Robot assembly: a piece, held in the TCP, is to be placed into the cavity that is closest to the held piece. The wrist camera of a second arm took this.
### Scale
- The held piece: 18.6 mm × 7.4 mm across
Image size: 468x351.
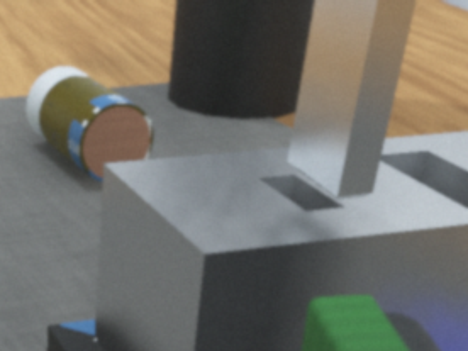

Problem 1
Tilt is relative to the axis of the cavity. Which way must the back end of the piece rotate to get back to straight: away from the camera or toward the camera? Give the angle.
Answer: Away from the camera, 2.5°

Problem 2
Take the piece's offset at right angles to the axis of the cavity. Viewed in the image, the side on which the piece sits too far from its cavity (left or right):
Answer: Right

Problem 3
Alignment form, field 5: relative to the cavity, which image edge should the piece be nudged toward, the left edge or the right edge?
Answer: Left edge

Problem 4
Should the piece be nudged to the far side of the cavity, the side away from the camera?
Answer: Yes
